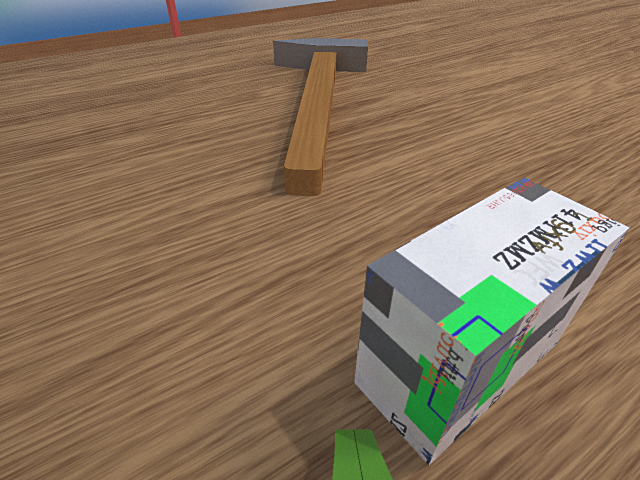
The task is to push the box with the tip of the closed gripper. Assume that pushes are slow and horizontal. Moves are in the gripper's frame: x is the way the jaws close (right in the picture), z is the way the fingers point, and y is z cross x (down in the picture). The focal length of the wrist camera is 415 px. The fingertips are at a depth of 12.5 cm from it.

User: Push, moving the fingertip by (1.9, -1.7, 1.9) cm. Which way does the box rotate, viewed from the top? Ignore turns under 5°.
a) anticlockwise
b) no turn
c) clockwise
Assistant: c

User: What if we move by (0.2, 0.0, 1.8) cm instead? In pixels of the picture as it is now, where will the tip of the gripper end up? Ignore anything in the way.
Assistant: (356, 412)
